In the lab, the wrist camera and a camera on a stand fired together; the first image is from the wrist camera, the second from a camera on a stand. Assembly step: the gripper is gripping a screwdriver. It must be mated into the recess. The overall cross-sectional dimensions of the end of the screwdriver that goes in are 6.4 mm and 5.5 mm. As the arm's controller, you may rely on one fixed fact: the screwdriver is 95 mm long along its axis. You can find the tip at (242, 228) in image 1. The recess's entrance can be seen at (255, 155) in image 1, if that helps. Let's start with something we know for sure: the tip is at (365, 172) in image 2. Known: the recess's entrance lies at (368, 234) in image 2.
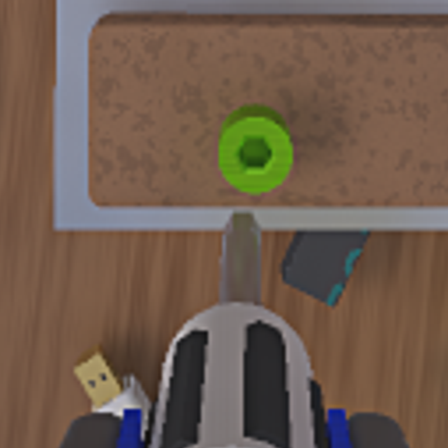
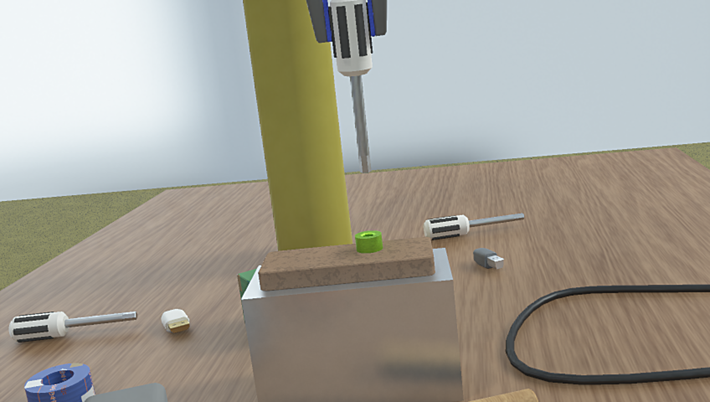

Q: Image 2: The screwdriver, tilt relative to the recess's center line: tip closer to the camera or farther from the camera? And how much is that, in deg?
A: farther, 4 deg
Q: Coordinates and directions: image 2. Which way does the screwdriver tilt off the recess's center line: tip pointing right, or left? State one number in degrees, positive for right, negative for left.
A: 0
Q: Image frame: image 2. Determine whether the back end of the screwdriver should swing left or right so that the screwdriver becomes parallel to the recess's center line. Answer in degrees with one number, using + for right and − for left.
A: 0
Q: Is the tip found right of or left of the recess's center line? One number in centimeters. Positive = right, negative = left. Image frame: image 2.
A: 0.27
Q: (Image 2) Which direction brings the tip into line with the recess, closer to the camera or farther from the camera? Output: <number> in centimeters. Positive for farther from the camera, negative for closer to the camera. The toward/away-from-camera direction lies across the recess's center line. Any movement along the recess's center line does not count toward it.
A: 0.00
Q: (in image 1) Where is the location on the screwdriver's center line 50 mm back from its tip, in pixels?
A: (238, 356)
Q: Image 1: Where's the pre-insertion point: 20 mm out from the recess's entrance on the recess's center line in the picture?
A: (256, 192)
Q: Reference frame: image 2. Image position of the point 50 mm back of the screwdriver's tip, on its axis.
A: (356, 81)
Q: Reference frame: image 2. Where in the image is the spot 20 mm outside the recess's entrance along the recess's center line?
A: (364, 200)
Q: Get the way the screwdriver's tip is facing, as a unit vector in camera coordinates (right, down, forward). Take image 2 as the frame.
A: [0.11, 0.95, 0.31]
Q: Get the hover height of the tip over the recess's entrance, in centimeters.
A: 3.57 cm
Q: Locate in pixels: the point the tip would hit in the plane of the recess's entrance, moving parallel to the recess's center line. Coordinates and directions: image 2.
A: (372, 233)
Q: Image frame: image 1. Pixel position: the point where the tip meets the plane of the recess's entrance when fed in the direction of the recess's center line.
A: (241, 155)
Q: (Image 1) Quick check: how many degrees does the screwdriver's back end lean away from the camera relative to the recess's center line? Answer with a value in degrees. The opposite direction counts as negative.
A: -4
